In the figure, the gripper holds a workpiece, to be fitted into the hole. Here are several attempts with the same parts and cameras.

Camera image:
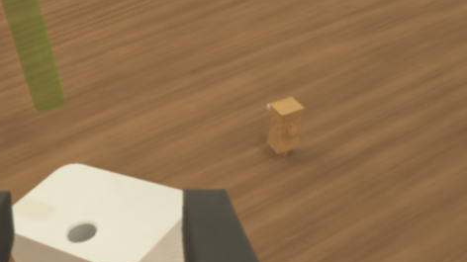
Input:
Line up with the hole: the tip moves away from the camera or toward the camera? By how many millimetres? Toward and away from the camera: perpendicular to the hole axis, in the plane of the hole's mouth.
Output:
2 mm away
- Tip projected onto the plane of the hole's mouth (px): (91, 231)
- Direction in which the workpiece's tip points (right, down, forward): [0.19, 0.79, 0.59]

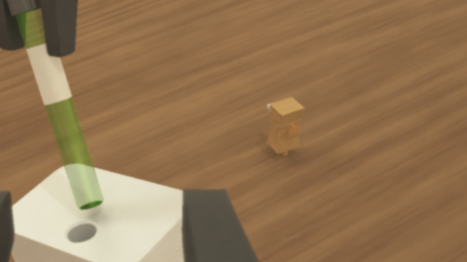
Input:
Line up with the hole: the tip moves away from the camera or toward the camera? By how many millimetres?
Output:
10 mm toward
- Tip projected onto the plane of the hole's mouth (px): (93, 213)
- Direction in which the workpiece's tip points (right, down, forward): [0.28, 0.93, 0.25]
